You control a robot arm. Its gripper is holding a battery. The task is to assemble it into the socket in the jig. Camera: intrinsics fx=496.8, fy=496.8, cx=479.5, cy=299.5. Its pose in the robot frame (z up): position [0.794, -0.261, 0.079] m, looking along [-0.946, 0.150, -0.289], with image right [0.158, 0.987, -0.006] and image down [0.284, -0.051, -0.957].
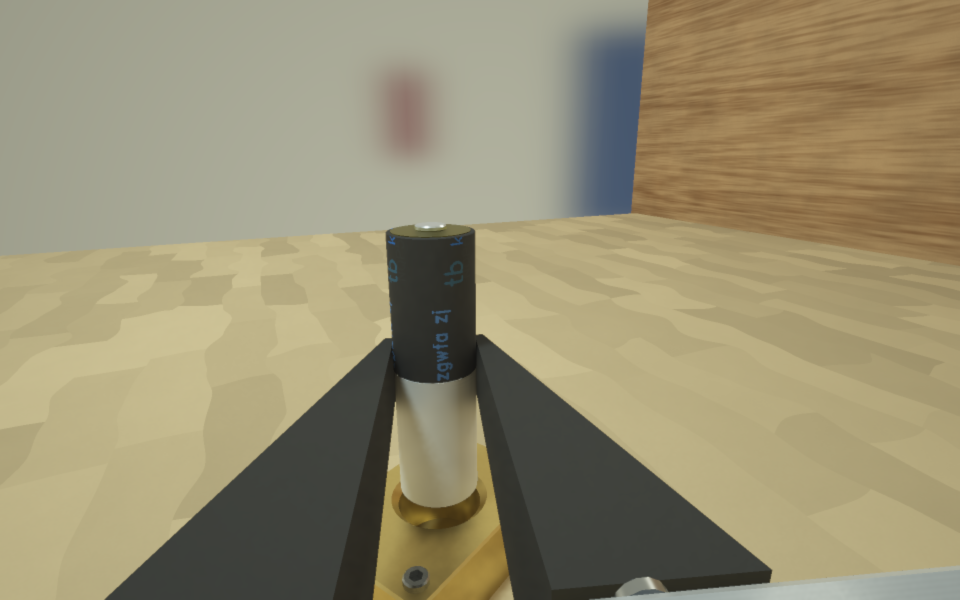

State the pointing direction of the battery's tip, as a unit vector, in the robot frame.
[-0.01, 0.00, -1.00]
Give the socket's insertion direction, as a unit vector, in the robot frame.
[0.00, 0.00, -1.00]
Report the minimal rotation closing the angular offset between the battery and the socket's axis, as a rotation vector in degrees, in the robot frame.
[0, -1, 0]
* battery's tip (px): (439, 482)
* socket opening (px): (439, 494)
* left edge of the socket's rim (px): (398, 497)
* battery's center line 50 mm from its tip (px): (433, 310)
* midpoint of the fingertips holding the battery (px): (435, 360)
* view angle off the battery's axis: 53°
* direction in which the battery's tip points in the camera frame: [0.01, 0.95, 0.30]
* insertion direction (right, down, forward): [0.01, 0.96, 0.29]
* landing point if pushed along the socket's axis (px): (439, 495)
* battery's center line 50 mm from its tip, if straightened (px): (433, 310)
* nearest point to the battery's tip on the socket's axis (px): (439, 481)
